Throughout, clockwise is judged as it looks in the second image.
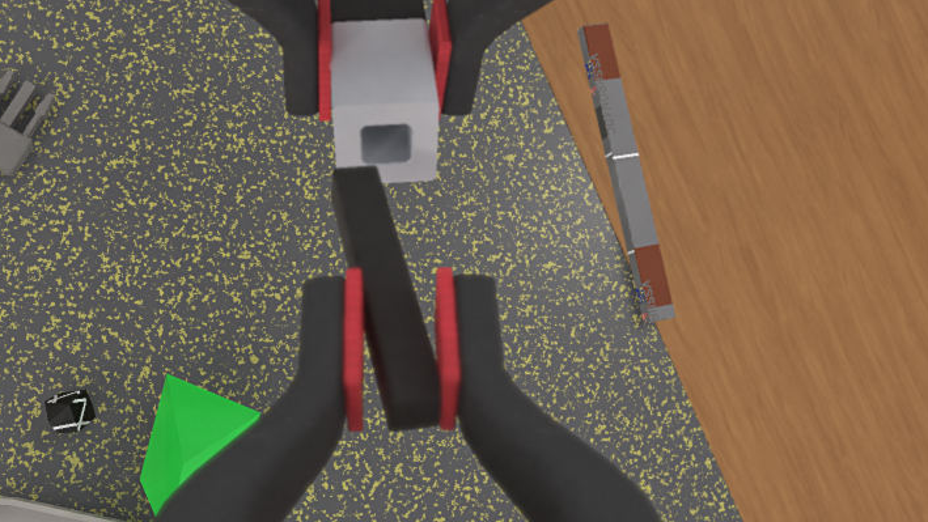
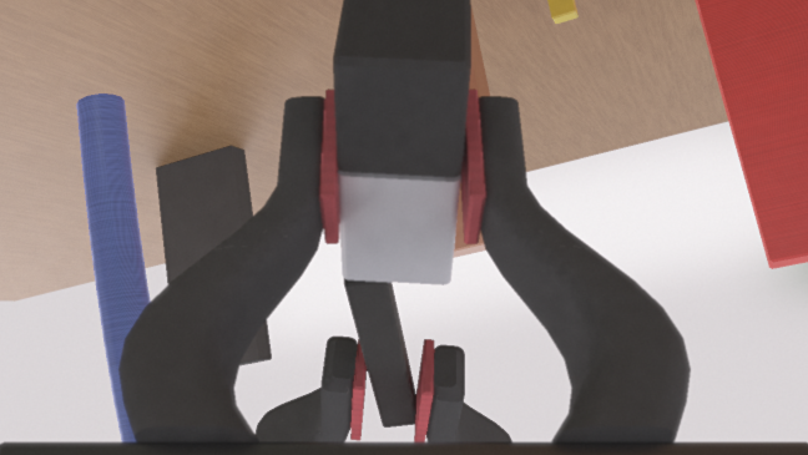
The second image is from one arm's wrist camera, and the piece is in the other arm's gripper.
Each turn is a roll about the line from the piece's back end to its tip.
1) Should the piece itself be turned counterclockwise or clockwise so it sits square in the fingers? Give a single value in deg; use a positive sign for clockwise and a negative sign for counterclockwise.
+6
